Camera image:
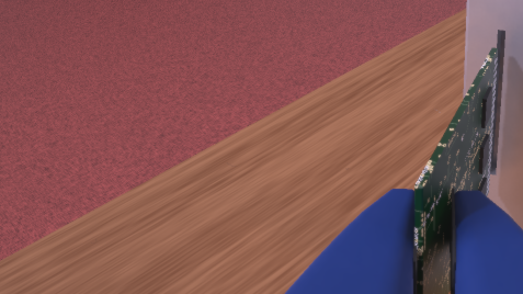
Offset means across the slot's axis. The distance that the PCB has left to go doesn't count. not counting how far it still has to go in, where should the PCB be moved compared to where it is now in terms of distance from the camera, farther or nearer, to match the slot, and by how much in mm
nearer, 2 mm
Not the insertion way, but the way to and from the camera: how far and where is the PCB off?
2 mm too far from the camera
